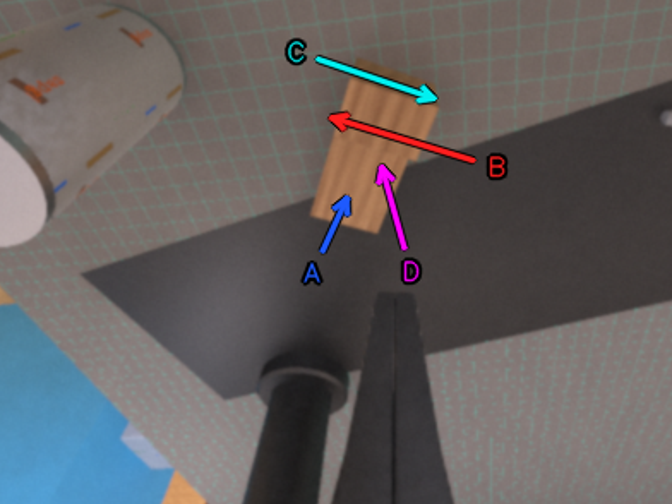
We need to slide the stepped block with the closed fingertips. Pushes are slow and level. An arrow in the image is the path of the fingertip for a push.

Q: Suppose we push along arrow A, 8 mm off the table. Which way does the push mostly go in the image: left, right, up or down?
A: up

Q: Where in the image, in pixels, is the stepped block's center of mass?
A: [373, 141]

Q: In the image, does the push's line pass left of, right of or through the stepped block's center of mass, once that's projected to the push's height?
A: Through it

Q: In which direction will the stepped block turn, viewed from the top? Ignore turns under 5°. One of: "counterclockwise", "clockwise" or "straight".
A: straight
